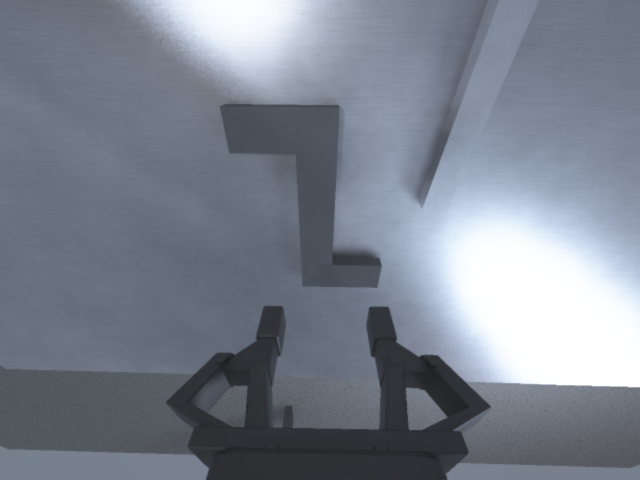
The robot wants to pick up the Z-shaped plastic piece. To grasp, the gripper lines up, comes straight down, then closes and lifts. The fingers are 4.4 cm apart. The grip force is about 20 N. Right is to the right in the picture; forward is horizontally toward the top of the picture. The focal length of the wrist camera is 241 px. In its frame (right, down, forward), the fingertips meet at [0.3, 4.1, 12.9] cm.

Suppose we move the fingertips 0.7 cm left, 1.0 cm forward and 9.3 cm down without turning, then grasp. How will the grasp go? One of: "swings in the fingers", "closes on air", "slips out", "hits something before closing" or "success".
success

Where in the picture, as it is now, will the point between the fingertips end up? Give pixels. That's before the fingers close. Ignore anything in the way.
[318, 214]

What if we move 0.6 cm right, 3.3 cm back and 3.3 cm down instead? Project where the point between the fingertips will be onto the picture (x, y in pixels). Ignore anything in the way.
[333, 307]

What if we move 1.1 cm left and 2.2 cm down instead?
[307, 285]

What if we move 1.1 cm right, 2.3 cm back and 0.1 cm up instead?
[343, 342]

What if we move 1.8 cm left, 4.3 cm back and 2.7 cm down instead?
[300, 323]
